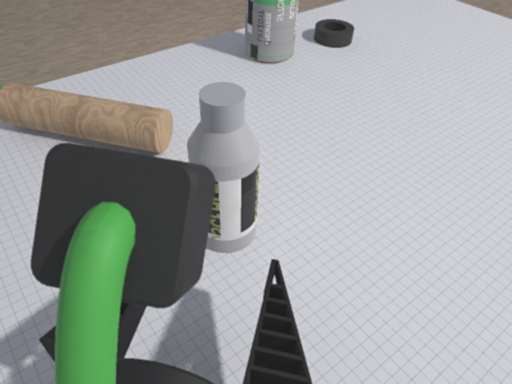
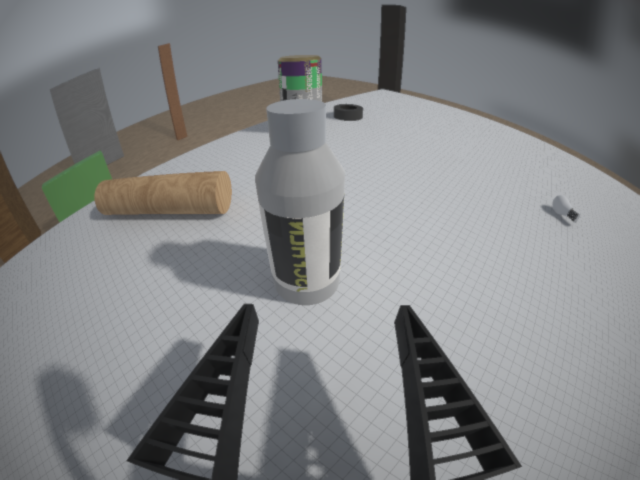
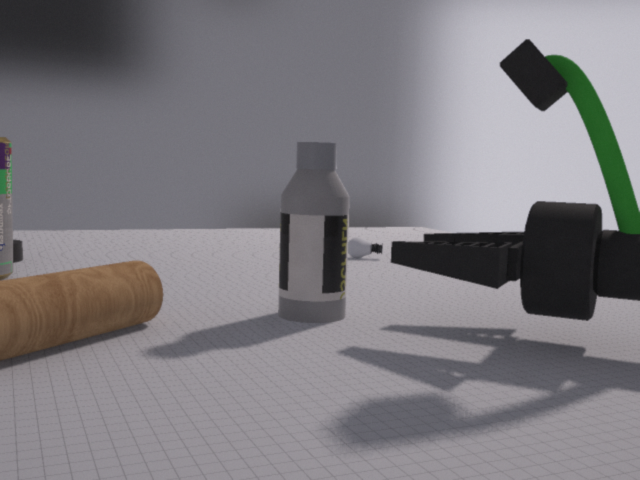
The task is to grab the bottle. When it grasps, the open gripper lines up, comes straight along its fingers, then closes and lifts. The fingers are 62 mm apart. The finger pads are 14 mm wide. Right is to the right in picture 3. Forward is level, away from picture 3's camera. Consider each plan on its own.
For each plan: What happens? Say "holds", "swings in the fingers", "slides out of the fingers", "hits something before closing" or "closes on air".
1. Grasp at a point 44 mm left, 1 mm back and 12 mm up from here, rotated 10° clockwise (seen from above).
closes on air
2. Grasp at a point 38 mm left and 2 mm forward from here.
closes on air
